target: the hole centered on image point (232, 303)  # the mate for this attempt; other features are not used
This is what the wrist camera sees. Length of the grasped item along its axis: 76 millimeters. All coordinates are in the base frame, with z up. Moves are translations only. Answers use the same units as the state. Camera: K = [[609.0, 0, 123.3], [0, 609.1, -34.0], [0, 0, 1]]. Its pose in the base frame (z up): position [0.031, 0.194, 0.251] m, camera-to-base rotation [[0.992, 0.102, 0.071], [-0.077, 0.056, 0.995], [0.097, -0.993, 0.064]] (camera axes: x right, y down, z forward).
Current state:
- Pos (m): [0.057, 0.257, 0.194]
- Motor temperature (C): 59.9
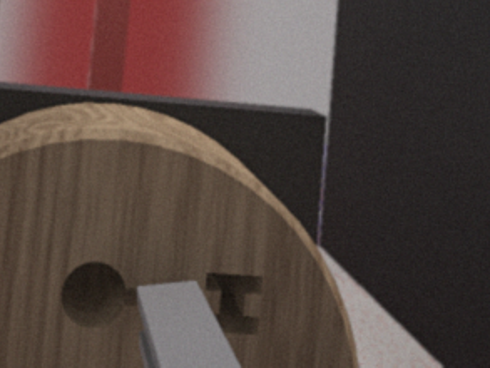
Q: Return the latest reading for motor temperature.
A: 59.9 C
